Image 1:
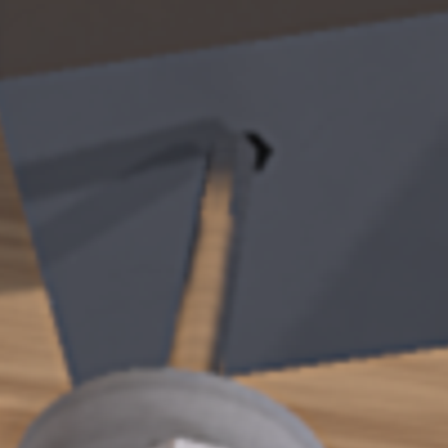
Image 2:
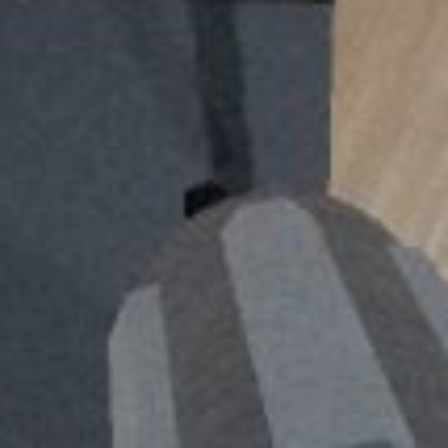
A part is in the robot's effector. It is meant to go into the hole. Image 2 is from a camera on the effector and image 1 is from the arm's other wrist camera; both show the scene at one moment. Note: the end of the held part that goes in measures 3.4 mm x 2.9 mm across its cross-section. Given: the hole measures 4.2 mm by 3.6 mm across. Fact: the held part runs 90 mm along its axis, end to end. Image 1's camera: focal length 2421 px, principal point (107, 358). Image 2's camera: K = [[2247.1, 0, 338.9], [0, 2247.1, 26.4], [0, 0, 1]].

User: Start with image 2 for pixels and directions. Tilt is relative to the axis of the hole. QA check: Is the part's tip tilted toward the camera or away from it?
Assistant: The tip is tilted 7° away from the camera.

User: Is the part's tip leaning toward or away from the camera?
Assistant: It's leaning away from the camera.

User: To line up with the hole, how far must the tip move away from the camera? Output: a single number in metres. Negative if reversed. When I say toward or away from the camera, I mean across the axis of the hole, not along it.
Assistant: +0.0009

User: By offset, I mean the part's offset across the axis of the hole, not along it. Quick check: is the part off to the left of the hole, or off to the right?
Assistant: It's off to the right.

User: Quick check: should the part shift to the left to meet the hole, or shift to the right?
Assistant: It should shift to the left.

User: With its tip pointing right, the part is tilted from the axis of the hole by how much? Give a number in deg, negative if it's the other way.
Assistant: -5

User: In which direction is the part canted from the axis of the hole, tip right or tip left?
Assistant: left
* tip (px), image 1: (231, 150)
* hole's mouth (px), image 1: (244, 153)
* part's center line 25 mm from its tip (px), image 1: (194, 378)
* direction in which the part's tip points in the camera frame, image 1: [0.13, -0.61, 0.78]
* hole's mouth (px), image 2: (207, 205)
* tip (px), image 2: (238, 209)
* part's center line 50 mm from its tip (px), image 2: (302, 418)
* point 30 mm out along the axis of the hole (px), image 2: (180, 362)
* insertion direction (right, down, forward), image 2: [0.00, -0.25, 0.97]
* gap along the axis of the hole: 0.0026 m
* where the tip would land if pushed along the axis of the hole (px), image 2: (240, 198)
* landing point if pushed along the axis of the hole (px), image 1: (230, 126)

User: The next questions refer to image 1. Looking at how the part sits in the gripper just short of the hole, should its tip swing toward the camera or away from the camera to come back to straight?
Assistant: Its tip should swing 6° toward the camera.

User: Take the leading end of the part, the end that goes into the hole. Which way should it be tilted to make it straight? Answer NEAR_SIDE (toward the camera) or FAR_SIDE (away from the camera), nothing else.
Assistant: NEAR_SIDE
